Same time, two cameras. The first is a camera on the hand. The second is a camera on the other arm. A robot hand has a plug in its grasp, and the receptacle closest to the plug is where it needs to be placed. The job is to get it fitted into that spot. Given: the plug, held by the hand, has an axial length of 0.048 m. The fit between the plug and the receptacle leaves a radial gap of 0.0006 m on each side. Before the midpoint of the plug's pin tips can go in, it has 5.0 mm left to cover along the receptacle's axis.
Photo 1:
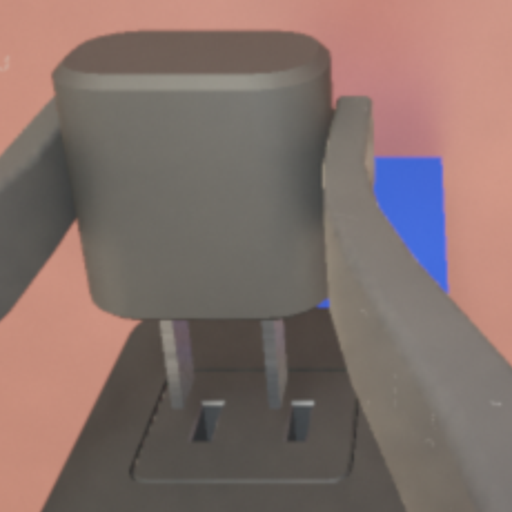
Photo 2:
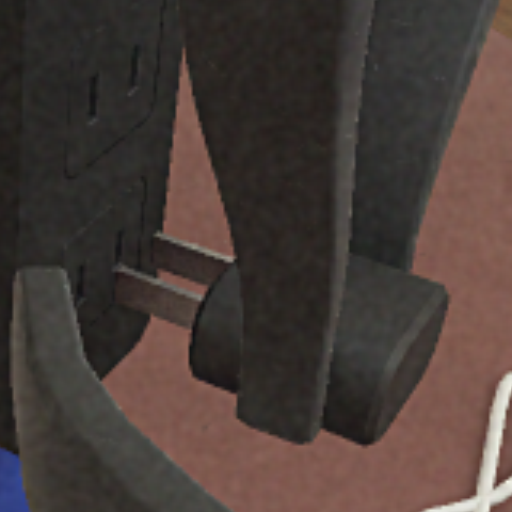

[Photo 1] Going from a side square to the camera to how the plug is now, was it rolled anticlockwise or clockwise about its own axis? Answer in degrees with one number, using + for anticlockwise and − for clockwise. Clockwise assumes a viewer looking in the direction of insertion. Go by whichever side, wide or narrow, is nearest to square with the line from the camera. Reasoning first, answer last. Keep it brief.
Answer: Across its tip, its midline runs from (178, 395) to (284, 395)
Square to the camera, that would run from (176, 404) to (284, 386)
So it's rolled about 15° clockwise
So: -15
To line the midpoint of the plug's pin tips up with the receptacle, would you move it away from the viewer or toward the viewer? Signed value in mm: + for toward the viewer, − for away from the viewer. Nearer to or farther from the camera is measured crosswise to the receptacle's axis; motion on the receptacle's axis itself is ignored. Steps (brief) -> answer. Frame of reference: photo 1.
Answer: Photo 1: tip at (231, 395), receptacle at (252, 421)
Photo 2: tip at (134, 265), receptacle at (101, 265)
Let g be the gap along the axis, d the offset away from photo 1's camera, and s the offset to the right in photo 1
s ≈ -2.5 mm
In photo 1 it looks 3.8 mm out along the axis: 0.77 g + 0.64 d + 0.01 s = 3.8
In photo 2 it looks -2.0 mm across the axis (down is positive): 0.63 d + 0.78 s = -2.0
Solving: g = 5.0 mm, d = -0.1 mm
So: -0.1
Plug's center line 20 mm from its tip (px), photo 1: (217, 266)
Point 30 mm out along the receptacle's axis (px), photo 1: (234, 229)
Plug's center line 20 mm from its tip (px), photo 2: (243, 305)
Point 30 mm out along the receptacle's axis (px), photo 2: (265, 325)
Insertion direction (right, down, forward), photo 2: [-0.81, -0.35, 0.47]
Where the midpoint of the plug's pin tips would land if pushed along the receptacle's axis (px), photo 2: (108, 255)
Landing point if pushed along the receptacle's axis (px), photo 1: (234, 424)
